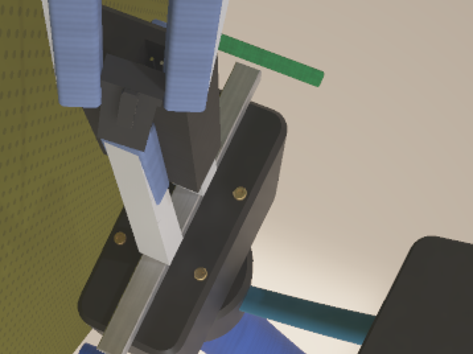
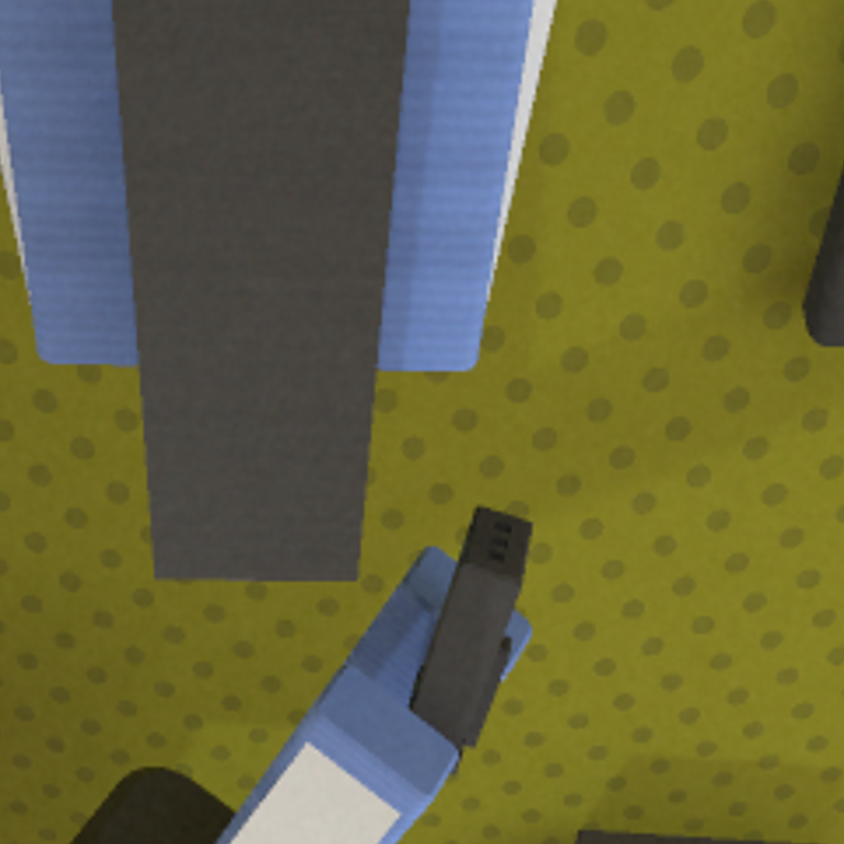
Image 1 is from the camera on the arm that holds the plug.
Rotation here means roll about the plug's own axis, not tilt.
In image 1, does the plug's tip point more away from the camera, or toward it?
Away

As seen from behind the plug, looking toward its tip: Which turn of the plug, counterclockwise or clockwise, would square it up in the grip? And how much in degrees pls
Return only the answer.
Counterclockwise, 12°

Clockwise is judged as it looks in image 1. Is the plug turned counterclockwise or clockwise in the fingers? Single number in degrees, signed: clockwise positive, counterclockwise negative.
12
